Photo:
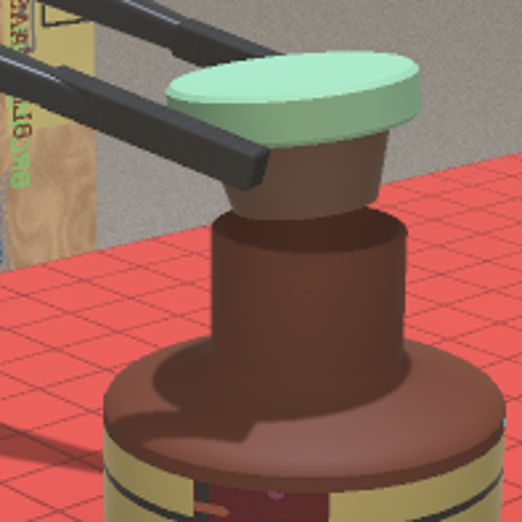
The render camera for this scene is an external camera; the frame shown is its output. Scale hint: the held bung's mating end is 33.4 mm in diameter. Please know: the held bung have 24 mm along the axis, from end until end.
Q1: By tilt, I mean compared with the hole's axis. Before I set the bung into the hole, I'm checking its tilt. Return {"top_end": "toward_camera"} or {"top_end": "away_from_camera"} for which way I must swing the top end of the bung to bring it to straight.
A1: {"top_end": "toward_camera"}
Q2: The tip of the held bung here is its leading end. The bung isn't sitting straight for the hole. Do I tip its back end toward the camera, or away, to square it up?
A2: Toward
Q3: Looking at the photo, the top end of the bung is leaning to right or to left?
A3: left
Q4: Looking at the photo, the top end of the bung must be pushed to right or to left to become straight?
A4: right
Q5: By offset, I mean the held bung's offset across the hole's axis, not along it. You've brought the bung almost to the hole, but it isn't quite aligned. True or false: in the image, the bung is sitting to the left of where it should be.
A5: True
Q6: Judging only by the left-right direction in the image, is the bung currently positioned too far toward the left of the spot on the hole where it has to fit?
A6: Yes
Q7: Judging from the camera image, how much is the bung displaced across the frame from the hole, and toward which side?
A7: 0.8 mm toward the left
